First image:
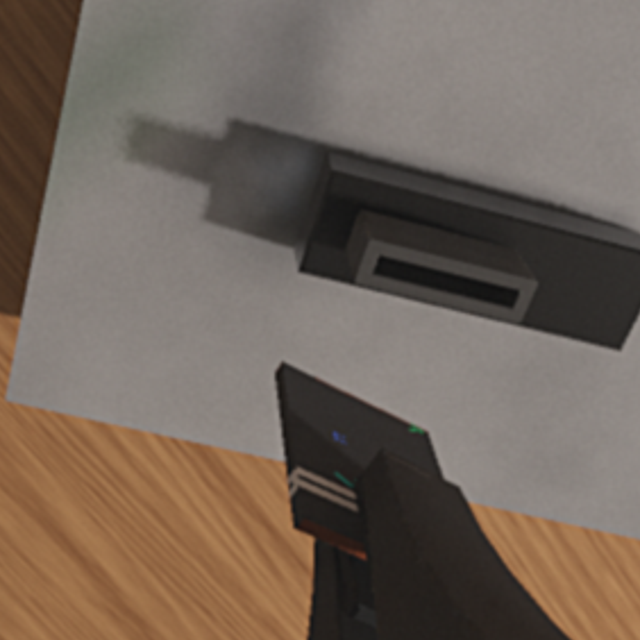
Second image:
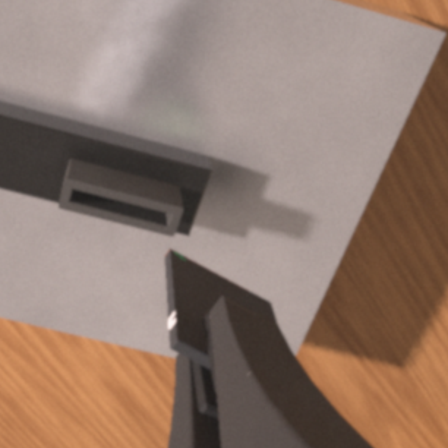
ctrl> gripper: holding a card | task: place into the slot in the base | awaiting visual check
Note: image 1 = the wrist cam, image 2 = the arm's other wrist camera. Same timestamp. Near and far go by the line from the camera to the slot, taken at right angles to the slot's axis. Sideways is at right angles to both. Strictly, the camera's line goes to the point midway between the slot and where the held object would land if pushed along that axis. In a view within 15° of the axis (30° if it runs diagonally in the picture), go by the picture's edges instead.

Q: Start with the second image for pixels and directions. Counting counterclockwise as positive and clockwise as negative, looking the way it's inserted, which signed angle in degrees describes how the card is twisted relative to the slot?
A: -15°
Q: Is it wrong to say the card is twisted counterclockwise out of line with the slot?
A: Yes
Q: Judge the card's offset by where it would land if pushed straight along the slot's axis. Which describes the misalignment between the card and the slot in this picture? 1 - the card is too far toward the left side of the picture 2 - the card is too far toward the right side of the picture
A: 2
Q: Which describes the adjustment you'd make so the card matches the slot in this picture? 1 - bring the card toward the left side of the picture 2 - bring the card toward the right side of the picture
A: 1
